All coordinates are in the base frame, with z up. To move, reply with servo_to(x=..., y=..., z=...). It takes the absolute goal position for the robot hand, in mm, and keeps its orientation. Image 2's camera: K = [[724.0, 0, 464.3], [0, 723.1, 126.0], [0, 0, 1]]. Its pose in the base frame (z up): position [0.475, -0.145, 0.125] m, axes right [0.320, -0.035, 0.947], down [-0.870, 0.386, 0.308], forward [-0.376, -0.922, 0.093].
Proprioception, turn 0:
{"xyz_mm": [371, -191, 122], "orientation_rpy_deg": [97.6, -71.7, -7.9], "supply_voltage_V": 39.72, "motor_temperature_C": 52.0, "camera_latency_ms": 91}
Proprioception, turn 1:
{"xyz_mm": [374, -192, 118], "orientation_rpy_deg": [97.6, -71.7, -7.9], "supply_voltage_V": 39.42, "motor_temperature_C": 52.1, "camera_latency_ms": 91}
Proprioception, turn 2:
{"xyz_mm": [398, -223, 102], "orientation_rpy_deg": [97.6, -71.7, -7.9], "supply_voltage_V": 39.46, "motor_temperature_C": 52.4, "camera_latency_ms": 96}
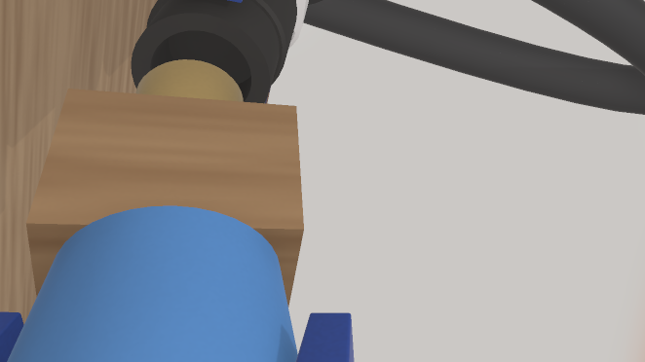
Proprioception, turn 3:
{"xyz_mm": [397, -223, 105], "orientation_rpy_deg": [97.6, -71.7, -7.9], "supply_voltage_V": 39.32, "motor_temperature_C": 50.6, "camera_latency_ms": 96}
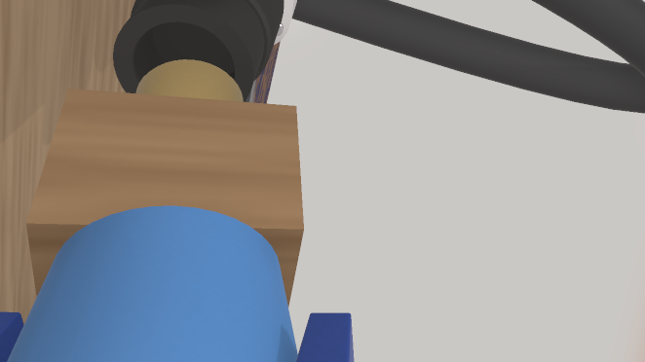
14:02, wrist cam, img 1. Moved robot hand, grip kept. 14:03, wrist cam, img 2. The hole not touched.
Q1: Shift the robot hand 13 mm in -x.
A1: servo_to(x=384, y=-223, z=105)
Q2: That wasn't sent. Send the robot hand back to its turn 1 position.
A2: servo_to(x=374, y=-192, z=118)
